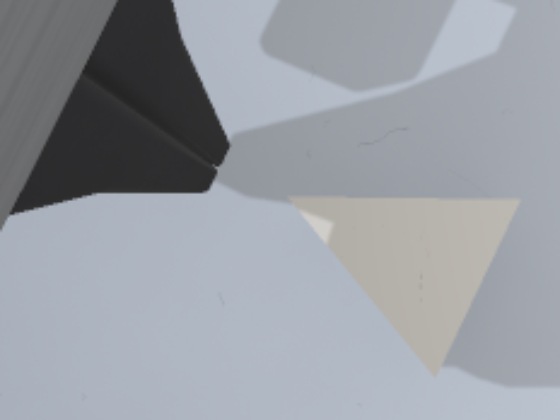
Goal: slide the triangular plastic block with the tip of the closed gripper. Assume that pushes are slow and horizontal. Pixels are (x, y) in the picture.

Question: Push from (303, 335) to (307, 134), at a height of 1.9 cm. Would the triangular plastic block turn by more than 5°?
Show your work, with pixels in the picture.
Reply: In the picture, it goes mostly up.
The center of mass is at (413, 260).
The push's line passes left of the center of mass.
Pushing up, left of the center of mass, turns it clockwise.
Answer: Yes.
